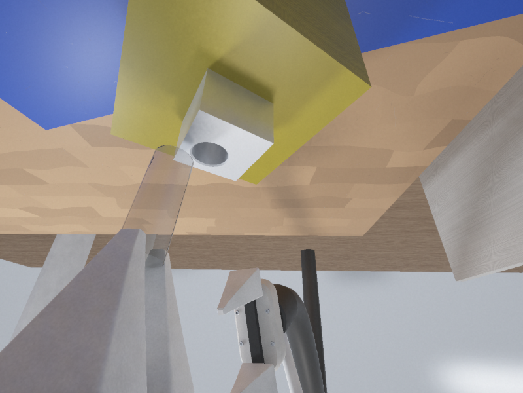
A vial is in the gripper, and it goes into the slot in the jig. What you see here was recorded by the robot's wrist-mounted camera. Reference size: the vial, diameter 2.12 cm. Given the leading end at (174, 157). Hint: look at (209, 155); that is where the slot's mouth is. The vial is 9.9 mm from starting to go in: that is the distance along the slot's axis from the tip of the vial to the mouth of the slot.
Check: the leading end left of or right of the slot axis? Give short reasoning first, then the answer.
Leading end at (174, 157), slot at (209, 155)
Gap along the axis ≈ 9.9 mm
Pushed straight in, it lands at (177, 144)
Its miss has a component of 33.4 px left
Scale that way ≈ 1.77 px/mm
Offset = 33.4 / 1.77 = 18.9 mm
=> left
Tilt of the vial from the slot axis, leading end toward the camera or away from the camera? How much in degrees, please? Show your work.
If it were straight, the vial would be seen about 55° from end-on
It's seen about 52° from end-on
Its tail end leans 55 - 52 = 3° toward the camera, so its leading end points away from the camera
=> away, 3°
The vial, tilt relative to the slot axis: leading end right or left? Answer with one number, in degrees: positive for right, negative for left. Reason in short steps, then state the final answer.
Leading end at (174, 157)
30 mm back along its center line: (158, 203)
If it were straight, that would be at (163, 206)
The difference has a component of 5.1 px left
At about 2.18 px/mm, that's 5.1 / 2.18 = 2.3 mm
Its tail end leans asin(2.3 / 30) = 4° that way, so its leading end points right
=> 4
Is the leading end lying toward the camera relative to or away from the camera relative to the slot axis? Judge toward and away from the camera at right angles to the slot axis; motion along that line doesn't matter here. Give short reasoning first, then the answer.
Leading end at (174, 157), slot at (209, 155)
Gap along the axis ≈ 9.9 mm
Pushed straight in, it lands at (177, 144)
Its miss has a component of 3.7 px toward the camera
Scale that way ≈ 1.05 px/mm
Offset = 3.7 / 1.05 = 3.5 mm
=> toward
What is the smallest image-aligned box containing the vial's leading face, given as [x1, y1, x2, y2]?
[156, 145, 191, 169]
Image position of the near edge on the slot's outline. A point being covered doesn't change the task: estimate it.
(213, 144)
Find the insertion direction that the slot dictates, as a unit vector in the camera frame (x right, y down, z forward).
[0.02, -0.87, 0.49]
